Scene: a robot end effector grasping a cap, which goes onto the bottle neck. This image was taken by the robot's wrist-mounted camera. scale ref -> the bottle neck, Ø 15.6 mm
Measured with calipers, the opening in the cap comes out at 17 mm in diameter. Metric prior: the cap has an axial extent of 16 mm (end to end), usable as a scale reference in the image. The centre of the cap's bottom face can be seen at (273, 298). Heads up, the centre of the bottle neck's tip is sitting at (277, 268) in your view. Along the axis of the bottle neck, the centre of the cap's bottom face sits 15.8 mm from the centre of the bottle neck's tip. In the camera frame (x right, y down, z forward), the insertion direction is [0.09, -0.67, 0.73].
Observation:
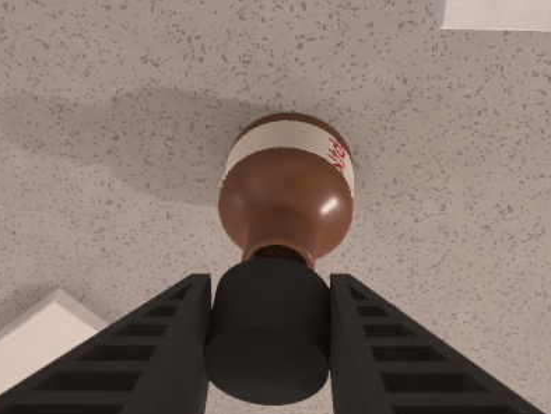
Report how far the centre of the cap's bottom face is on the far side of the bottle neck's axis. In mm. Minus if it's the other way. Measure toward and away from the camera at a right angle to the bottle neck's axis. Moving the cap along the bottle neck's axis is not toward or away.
-7

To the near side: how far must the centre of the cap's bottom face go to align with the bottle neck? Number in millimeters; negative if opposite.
-7
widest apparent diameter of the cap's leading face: 116 px
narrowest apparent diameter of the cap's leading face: 79 px
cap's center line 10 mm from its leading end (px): (268, 339)
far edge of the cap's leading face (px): (269, 335)
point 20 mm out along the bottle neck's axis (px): (268, 338)
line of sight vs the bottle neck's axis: 42°
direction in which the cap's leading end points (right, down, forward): [0.10, -0.70, 0.71]
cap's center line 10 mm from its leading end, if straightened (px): (268, 338)
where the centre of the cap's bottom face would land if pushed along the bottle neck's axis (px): (280, 244)
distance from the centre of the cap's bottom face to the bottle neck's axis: 7 mm
